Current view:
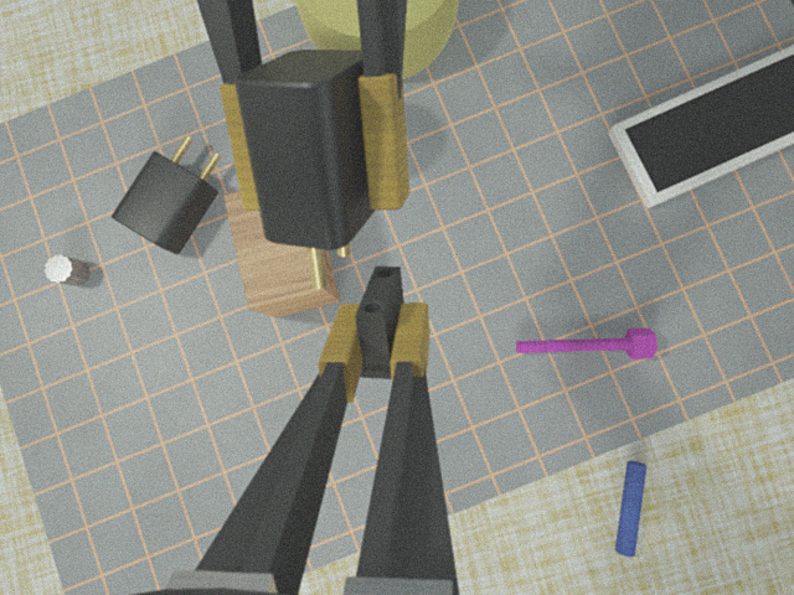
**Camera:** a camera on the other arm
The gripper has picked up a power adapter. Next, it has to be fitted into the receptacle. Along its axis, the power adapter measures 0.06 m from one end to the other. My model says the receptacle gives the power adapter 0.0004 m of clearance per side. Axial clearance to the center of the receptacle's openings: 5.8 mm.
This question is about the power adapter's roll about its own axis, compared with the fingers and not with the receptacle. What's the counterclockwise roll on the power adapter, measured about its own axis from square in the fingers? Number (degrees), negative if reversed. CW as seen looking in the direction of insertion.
-8
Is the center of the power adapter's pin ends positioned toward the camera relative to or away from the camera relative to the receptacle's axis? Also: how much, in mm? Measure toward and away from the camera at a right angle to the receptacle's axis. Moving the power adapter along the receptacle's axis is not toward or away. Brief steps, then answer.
Tip at [333, 269], receptacle at [378, 288]
Gap along the axis ≈ 5.8 mm
Pushed straight in, it lands at [335, 285]
Its miss has a component of 9.8 px away from the camera
Scale that way ≈ 1.72 px/mm
Offset = 9.8 / 1.72 = 5.7 mm
So: Away, 5.7 mm
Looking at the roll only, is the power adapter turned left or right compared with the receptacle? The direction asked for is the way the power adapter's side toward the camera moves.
Left
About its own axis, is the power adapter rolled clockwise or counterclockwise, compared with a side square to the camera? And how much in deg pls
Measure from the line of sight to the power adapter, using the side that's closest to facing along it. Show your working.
Across its tip, its midline runs from [326, 268] to [339, 270]
Square to the camera, that would run from [326, 270] to [339, 268]
So it's rolled about 27° clockwise
So: Clockwise, 27°
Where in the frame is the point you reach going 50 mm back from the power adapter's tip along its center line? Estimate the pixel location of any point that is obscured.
[312, 104]
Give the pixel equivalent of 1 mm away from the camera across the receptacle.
1.8
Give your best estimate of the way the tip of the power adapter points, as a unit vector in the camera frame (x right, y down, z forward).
[0.05, 0.83, 0.56]
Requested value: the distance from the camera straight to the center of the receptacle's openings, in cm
17.7 cm
